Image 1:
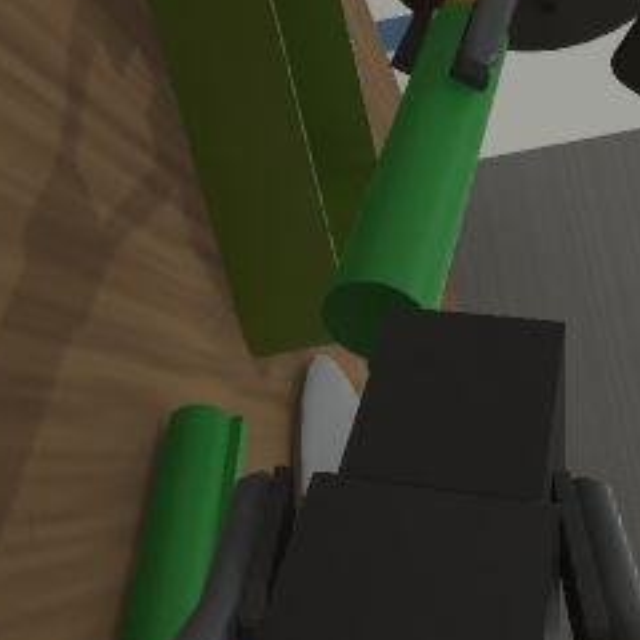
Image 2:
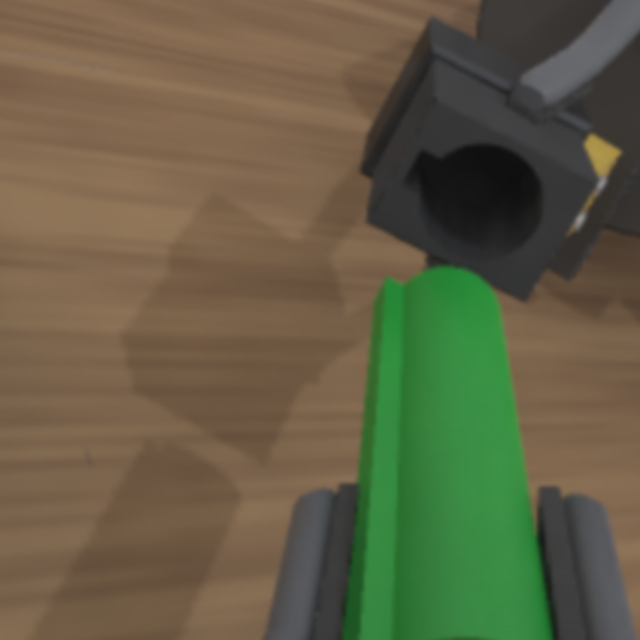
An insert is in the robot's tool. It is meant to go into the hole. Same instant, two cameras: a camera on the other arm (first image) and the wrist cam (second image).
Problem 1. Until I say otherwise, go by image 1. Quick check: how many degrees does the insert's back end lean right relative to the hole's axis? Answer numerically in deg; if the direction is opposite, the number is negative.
-0.2

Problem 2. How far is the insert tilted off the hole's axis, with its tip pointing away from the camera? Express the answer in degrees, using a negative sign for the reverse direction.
0.8

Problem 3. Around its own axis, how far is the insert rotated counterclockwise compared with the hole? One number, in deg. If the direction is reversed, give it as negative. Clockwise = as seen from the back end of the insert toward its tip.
1.9
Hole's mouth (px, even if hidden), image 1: [481, 385]
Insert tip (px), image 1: [375, 322]
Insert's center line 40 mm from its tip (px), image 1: [443, 114]
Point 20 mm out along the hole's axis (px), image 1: [508, 257]
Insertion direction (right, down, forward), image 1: [-0.25, 0.59, -0.77]
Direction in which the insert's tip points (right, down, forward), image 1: [-0.25, 0.60, -0.76]
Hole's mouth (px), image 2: [481, 202]
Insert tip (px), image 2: [445, 318]
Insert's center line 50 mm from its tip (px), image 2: [459, 605]
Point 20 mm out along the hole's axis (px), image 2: [489, 267]
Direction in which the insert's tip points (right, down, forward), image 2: [0.06, -0.29, 0.95]
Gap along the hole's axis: 5 mm
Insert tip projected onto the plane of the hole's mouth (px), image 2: [445, 299]
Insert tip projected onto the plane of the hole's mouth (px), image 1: [363, 358]

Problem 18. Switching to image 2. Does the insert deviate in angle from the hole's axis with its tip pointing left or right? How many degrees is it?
Left, 0.7°
